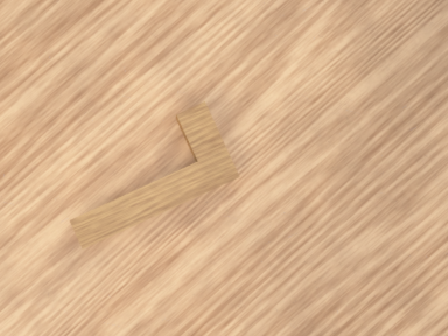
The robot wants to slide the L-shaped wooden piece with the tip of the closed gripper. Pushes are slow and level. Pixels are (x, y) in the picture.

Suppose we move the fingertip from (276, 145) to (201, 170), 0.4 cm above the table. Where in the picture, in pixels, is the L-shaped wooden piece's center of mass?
(165, 183)

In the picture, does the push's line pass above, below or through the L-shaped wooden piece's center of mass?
Through it

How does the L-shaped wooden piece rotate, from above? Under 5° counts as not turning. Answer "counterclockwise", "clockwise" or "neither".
neither
